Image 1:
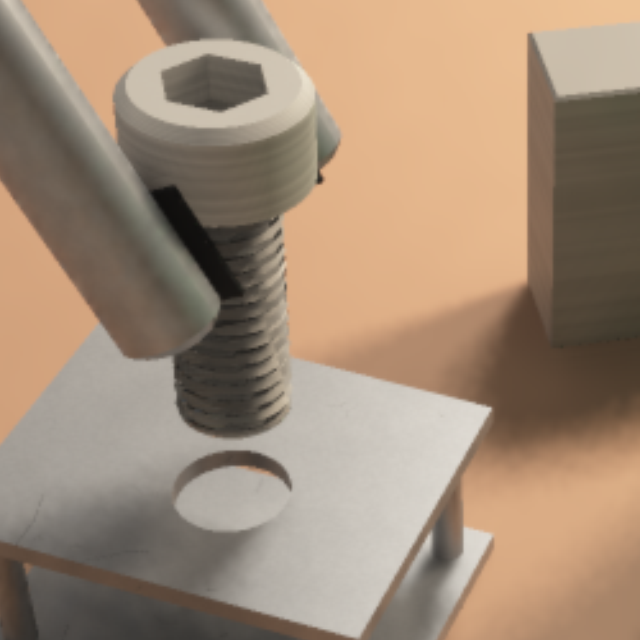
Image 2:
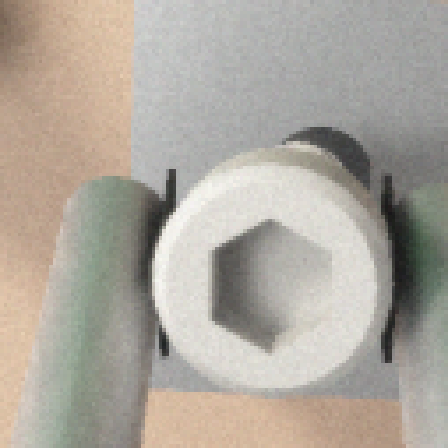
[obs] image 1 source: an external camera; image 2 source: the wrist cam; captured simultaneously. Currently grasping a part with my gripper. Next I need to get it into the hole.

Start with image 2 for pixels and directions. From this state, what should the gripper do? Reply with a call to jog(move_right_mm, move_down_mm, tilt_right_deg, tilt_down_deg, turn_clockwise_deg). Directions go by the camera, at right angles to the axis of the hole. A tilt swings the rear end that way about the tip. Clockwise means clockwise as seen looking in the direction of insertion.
jog(3.3, 0.2, 4, 0, 0)
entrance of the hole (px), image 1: [231, 490]
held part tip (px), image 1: [235, 406]
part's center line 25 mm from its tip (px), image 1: [225, 258]
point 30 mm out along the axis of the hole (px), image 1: [212, 328]
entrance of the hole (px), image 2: [320, 180]
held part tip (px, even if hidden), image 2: [299, 194]
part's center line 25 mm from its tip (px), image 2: [287, 231]
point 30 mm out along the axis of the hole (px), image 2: [326, 220]
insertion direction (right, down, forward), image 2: [0.01, -0.15, 0.99]
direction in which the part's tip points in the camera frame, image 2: [0.07, -0.14, 0.99]
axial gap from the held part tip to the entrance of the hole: 13.2 mm
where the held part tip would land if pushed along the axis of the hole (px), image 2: [298, 178]
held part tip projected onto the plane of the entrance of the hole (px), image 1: [242, 474]
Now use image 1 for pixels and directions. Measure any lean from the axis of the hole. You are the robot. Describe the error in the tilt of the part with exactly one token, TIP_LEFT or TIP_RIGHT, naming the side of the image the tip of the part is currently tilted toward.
TIP_LEFT
